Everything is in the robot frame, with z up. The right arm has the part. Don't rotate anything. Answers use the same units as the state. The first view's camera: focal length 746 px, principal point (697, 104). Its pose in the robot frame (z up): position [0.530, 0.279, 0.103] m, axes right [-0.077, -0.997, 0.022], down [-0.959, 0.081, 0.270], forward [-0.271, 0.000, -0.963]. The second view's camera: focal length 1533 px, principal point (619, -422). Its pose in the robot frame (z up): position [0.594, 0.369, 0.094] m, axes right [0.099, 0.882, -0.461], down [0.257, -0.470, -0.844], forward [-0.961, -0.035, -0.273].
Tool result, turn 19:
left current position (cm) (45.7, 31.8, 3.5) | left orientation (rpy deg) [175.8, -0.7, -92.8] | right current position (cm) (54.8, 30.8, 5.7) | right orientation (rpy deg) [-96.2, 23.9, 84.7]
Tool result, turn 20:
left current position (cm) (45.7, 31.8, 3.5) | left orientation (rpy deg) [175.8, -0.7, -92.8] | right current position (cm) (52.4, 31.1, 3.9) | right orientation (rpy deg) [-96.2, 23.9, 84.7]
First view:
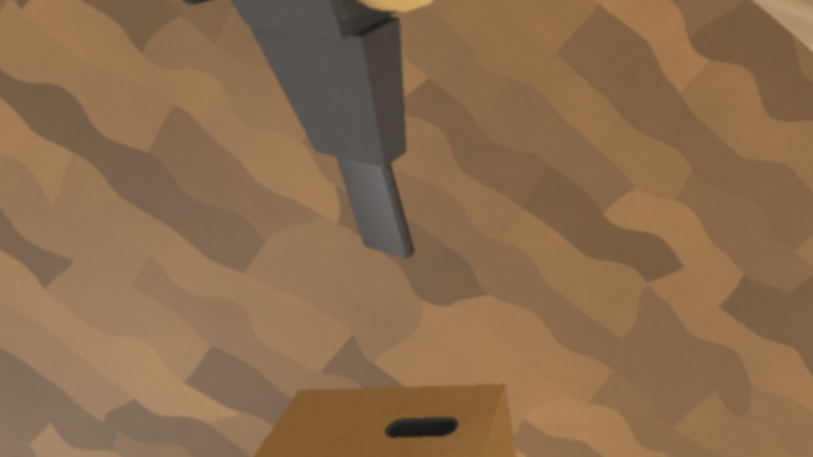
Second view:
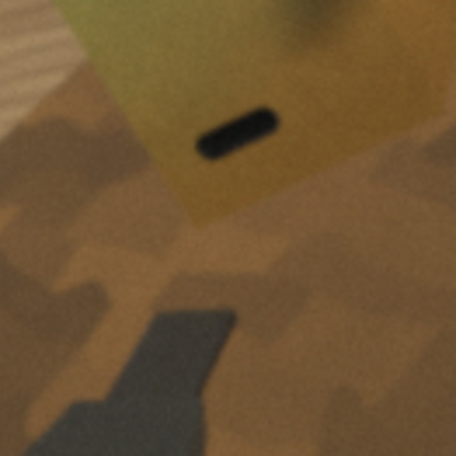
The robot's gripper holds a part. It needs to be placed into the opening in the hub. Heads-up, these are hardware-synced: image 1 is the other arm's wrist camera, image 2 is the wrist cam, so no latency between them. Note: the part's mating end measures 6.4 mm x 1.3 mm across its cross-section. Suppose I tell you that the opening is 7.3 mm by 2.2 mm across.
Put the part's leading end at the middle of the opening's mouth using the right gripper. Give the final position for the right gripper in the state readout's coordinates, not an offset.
(50.3, 31.1, 3.9)

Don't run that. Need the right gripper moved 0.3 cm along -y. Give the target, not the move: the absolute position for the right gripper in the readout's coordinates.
(52.4, 30.8, 3.9)

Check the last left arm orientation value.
[175.8, -0.7, -92.8]
